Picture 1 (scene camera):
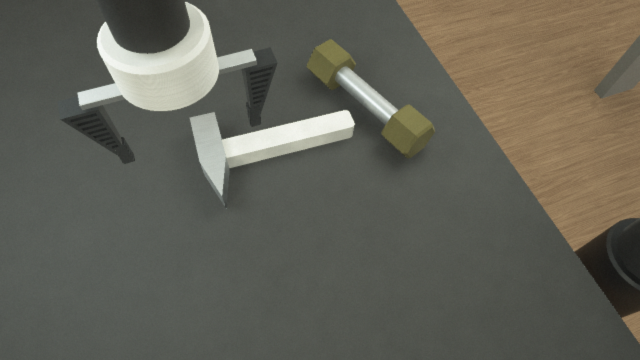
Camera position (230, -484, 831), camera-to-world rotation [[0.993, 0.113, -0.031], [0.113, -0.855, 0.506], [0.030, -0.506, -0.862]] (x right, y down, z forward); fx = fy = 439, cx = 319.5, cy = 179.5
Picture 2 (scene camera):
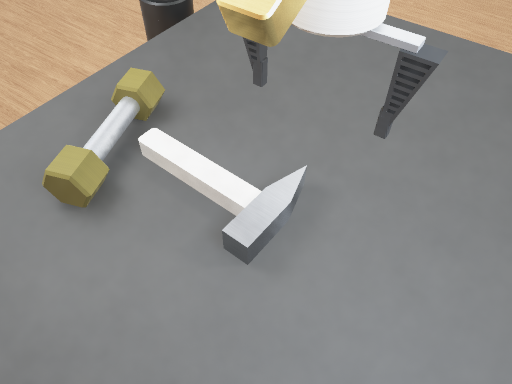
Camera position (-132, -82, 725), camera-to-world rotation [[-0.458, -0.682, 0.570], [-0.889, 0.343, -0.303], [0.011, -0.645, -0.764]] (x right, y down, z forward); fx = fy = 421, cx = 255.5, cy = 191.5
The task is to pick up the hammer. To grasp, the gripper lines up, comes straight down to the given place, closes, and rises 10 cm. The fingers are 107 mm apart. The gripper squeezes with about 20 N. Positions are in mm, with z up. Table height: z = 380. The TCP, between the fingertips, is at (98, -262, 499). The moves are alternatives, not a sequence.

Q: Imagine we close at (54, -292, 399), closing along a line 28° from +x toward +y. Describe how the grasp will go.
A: A finger hits the hammer on the way in.

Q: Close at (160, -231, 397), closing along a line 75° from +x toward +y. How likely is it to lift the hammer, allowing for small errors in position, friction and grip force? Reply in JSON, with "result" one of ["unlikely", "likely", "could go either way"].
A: {"result": "unlikely"}

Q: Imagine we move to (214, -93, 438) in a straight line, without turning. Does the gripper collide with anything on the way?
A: No
